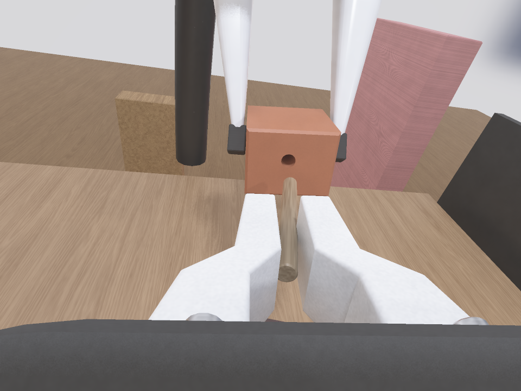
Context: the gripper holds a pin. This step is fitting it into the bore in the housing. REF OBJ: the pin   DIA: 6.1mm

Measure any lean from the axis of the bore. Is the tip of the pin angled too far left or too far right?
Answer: Too far right
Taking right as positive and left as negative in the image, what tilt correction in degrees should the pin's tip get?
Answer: -6°
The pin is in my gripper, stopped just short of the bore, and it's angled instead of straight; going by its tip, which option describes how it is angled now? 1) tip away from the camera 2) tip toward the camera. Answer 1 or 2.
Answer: 1
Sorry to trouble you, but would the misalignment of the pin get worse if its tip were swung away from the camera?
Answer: Yes
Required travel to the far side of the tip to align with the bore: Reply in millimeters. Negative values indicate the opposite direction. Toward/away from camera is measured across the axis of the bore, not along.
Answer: -5.3
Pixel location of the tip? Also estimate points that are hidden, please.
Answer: (290, 183)
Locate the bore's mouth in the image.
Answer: (288, 161)
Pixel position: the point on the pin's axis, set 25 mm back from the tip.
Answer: (288, 208)
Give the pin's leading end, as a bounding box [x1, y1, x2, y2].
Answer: [284, 177, 295, 188]
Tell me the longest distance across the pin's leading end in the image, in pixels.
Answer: 12
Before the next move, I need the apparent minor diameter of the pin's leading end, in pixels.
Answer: 11
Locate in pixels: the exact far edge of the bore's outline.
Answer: (289, 167)
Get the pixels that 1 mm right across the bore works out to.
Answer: 2.1
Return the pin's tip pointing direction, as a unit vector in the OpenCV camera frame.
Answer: [0.11, -0.42, 0.90]
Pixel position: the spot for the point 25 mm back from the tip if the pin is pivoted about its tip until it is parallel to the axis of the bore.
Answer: (297, 214)
